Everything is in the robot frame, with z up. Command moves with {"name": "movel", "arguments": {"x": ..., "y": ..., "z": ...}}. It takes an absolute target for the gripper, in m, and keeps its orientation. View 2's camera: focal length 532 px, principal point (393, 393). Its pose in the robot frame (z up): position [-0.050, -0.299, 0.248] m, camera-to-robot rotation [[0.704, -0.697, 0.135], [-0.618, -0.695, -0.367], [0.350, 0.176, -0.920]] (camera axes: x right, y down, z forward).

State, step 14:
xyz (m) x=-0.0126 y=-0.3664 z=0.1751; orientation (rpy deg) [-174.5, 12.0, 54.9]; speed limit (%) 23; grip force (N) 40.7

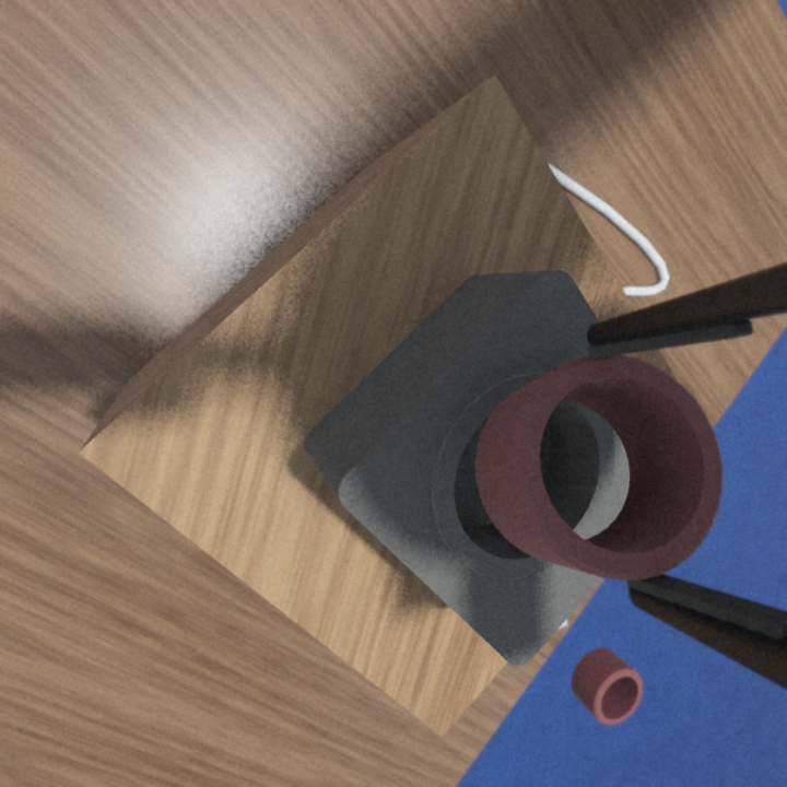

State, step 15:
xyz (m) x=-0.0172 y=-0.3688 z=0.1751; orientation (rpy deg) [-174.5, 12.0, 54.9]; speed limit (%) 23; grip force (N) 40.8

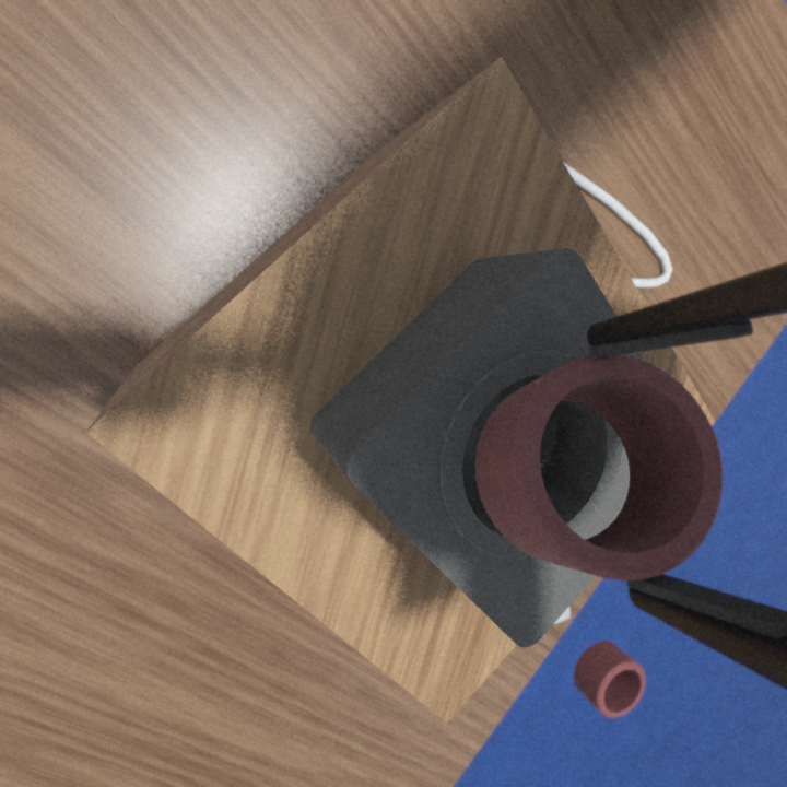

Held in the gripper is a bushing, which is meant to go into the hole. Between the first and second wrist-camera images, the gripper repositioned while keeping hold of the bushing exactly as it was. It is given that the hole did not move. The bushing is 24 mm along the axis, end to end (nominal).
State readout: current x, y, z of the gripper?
x=-0.0172 y=-0.3688 z=0.1751
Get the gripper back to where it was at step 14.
{"name": "movel", "arguments": {"x": -0.0126, "y": -0.3664, "z": 0.1751}}
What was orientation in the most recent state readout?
[-174.5, 12.0, 54.9]
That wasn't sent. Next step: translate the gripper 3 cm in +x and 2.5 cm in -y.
{"name": "movel", "arguments": {"x": 0.0128, "y": -0.3938, "z": 0.1751}}
